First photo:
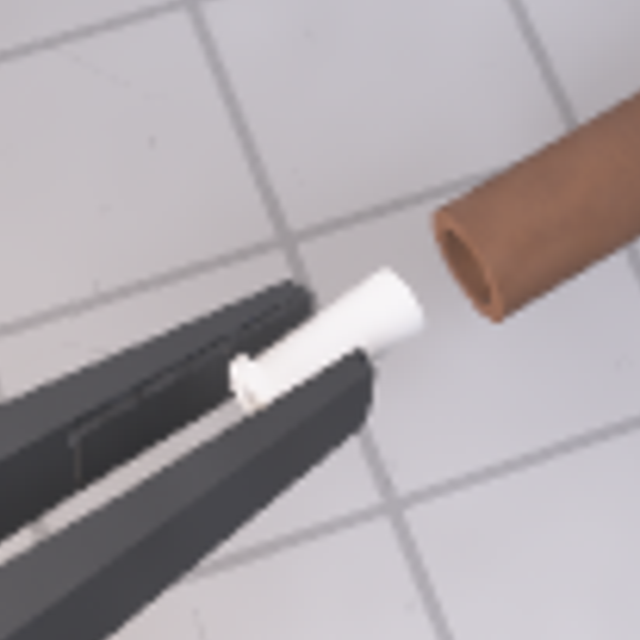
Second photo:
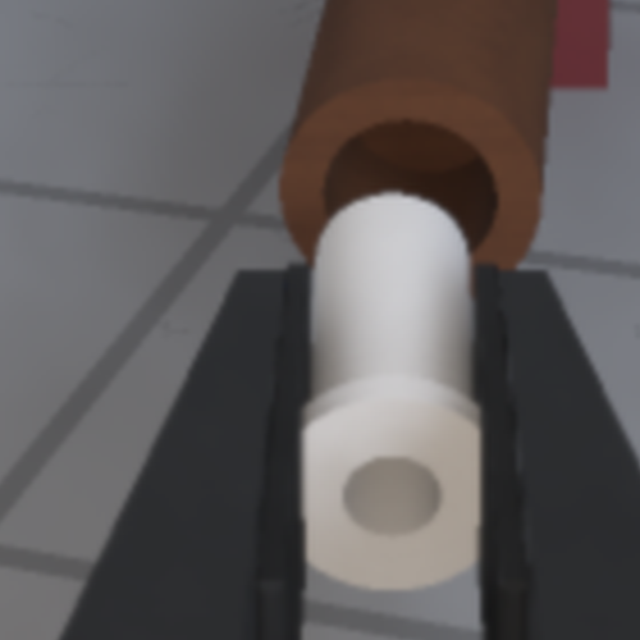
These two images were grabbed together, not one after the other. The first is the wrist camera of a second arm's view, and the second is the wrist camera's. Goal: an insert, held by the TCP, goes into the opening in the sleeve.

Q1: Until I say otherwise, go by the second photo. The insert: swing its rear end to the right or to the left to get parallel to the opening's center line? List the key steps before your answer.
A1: Tip at [392, 261]
20 mm back along its center line: [392, 466]
If it were straight, that would be at [356, 465]
The difference has a component of 34.9 px to the right
At about 20.19 px/mm, that's 34.9 / 20.19 = 1.7 mm
Its rear end leans asin(1.7 / 20) = 5° that way, so its tip points to the left
Answer: Left
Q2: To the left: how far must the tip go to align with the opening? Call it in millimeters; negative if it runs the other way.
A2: -0.4
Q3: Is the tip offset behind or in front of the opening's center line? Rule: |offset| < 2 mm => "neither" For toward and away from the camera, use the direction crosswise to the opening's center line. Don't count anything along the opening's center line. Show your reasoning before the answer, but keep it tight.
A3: The second photo: tip at [392, 261], opening at [410, 197]
The first photo: tip at [402, 298], opening at [467, 267]
Let g be the gap along the axis, d the offset away from the second photo's camera, and s the offset to the right in the second photo
s ≈ -0.4 mm
In the second photo it looks 3.7 mm out along the axis: 0.49 g + 0.87 d = 3.7
In the first photo it looks 8.7 mm out along the axis: 0.96 g + 0.27 d - 0.08 s = 8.7
Solving: g = 9.3 mm, d = -1.0 mm
Answer: neither
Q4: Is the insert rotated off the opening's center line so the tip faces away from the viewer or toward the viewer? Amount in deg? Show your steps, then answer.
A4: If it were straight, the insert would be seen about 31° from end-on
It's seen about 31° from end-on
Its rear end leans 31 - 31 = 0°
Answer: 0°
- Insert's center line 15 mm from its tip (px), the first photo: [304, 368]
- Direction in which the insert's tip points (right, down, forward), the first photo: [0.76, -0.60, 0.27]
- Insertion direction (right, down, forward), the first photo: [0.81, -0.53, 0.24]
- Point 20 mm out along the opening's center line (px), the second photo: [379, 381]
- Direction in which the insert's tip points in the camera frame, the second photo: [0.00, -0.54, 0.84]
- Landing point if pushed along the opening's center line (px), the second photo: [405, 181]
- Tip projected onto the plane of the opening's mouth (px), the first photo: [465, 260]
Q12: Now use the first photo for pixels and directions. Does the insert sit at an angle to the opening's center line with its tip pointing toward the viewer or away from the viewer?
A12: Away
